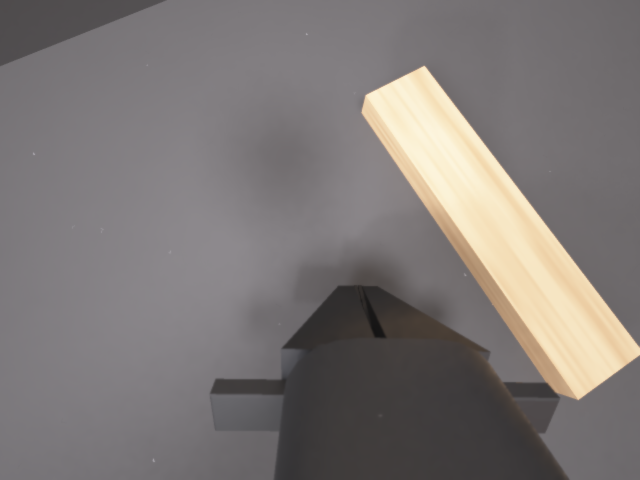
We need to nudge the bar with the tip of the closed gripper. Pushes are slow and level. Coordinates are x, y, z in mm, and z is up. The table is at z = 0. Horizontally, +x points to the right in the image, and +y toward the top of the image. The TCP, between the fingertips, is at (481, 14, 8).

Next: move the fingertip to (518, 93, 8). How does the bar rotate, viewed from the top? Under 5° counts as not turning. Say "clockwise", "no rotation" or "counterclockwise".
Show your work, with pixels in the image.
The push goes from (357, 292) to (423, 135).
In the image, it goes mostly up.
The center of mass is at (483, 216).
The push's line passes left of the center of mass.
Pushing up, left of the center of mass, turns it clockwise.
Answer: clockwise

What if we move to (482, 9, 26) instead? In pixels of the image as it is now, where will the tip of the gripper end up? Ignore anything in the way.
(366, 301)

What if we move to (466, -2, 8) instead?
(323, 330)

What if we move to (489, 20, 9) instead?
(375, 277)

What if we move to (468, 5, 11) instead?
(327, 312)
